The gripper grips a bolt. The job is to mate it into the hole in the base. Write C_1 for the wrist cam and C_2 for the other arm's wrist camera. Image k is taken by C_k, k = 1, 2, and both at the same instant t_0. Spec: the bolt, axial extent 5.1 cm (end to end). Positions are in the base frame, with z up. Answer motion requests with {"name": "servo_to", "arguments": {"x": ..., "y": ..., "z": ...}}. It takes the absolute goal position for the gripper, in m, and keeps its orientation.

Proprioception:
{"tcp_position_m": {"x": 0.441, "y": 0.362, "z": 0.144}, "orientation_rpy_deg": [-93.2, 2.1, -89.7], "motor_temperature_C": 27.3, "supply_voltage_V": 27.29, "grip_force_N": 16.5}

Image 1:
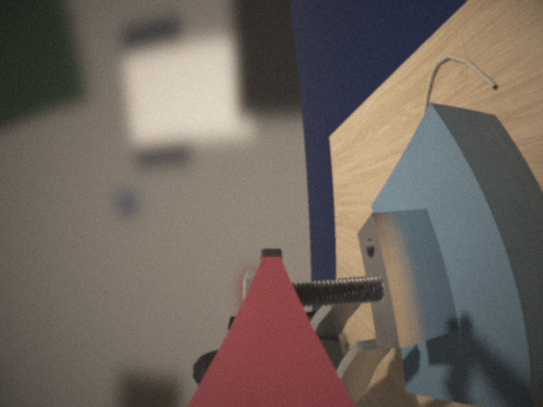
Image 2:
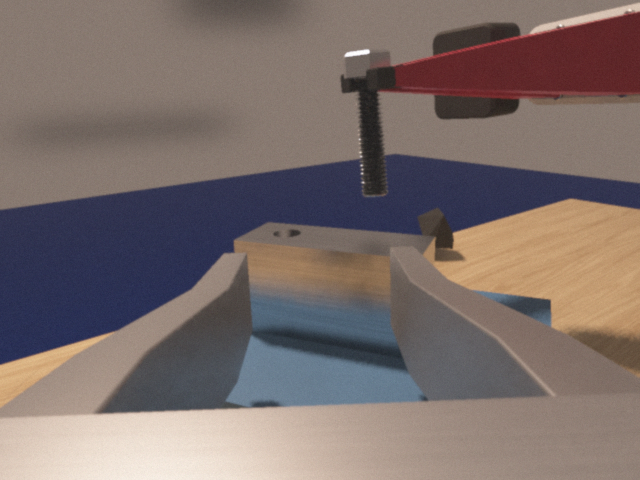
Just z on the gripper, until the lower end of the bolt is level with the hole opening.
{"name": "servo_to", "arguments": {"x": 0.441, "y": 0.362, "z": 0.133}}
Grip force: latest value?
16.5 N
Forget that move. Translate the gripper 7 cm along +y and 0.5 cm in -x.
{"name": "servo_to", "arguments": {"x": 0.436, "y": 0.432, "z": 0.144}}
